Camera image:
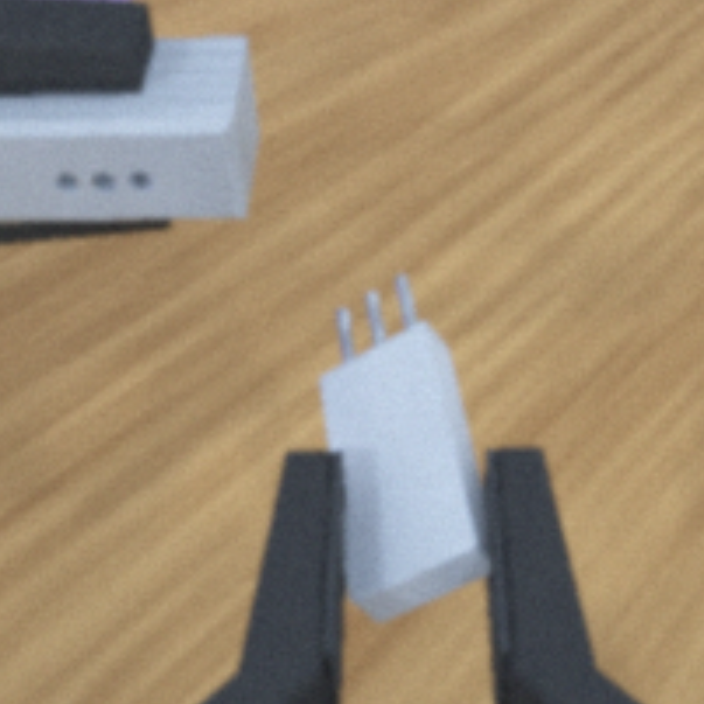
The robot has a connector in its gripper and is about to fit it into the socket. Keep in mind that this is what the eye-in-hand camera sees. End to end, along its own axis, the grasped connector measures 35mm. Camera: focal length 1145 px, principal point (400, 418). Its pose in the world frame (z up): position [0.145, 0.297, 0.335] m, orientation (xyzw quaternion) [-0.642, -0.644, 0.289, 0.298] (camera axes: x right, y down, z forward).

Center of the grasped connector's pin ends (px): (371, 296)
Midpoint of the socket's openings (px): (104, 183)
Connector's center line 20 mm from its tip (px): (399, 445)
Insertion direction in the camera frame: [0.00, -0.73, 0.69]
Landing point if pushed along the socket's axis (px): (372, 269)
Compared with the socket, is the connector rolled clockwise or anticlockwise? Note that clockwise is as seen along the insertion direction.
Anticlockwise
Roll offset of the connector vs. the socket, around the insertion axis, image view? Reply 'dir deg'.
ccw 30
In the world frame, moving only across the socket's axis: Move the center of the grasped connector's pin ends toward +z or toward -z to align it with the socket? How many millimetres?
10.1 mm +z
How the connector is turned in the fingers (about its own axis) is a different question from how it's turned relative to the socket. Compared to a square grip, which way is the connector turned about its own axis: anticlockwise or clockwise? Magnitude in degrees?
29° anticlockwise
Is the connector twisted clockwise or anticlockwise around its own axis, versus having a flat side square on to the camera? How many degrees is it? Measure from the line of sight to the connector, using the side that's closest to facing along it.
23° anticlockwise
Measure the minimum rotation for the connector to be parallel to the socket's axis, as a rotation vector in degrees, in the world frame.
[-1, 0, -8]
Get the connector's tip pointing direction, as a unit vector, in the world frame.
[-0.98, -0.14, 0.10]
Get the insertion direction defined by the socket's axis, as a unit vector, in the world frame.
[-1.00, 0.00, 0.10]
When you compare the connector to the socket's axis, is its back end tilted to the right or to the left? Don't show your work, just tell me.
Right
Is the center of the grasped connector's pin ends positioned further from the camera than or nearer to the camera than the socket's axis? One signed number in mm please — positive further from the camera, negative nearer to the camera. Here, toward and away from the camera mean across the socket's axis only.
+4.7
